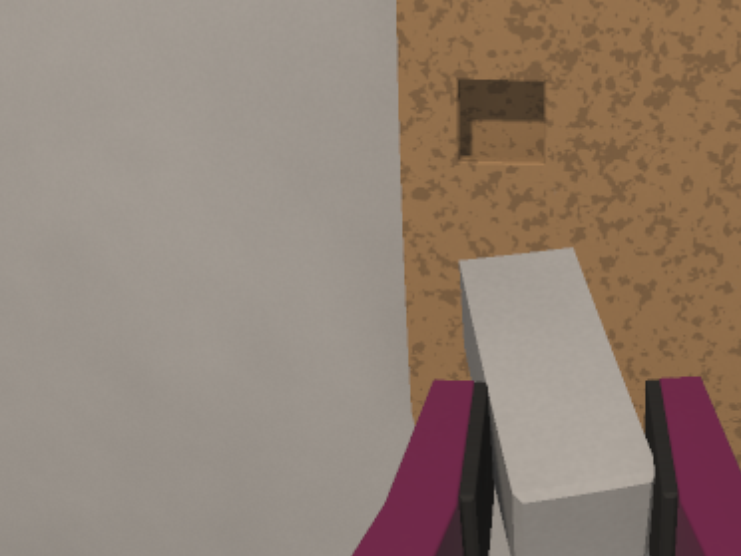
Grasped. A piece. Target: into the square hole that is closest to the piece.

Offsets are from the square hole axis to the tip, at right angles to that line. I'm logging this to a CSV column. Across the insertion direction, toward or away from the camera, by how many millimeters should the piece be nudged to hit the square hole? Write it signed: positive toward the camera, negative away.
5
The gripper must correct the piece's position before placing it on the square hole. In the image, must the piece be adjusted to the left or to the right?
To the left
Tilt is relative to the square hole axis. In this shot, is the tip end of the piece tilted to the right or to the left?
It's tilted to the left.
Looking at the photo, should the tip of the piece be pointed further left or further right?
It should be pointed further right.
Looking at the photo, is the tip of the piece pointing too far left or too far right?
It's pointing too far left.
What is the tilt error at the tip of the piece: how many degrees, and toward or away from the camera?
9° toward the camera
